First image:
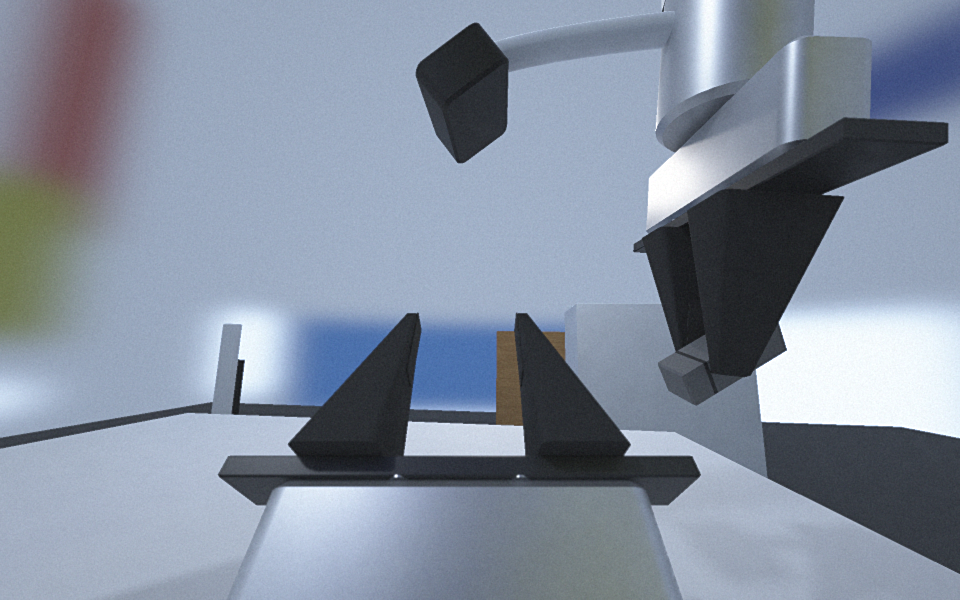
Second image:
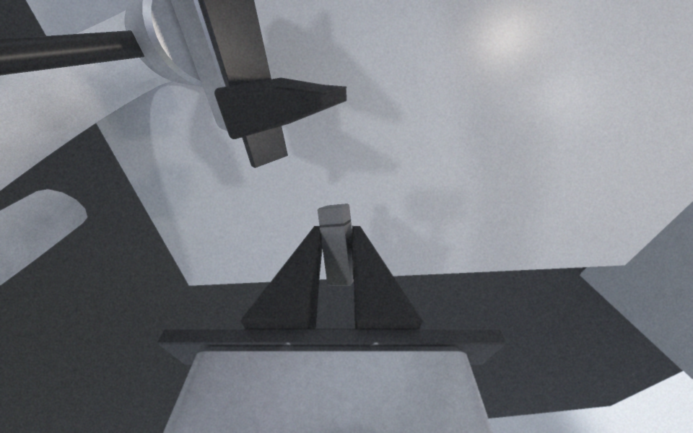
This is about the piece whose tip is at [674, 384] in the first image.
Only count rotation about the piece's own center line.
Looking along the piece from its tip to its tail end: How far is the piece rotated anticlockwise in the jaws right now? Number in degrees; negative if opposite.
-17
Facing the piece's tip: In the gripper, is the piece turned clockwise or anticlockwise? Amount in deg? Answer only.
17° clockwise
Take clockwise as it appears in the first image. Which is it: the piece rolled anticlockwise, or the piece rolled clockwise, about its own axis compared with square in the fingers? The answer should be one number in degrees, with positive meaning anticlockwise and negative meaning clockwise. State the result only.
-17
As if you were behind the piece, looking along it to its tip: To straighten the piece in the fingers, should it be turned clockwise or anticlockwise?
clockwise
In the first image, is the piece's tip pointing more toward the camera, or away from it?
toward
